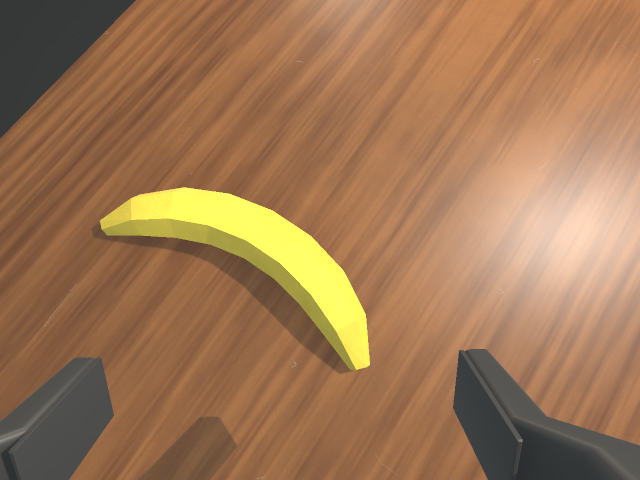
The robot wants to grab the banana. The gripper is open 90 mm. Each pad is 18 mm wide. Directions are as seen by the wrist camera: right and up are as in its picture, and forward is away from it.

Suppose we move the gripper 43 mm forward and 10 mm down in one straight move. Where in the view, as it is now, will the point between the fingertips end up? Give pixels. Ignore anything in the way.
(293, 365)

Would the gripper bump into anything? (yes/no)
no
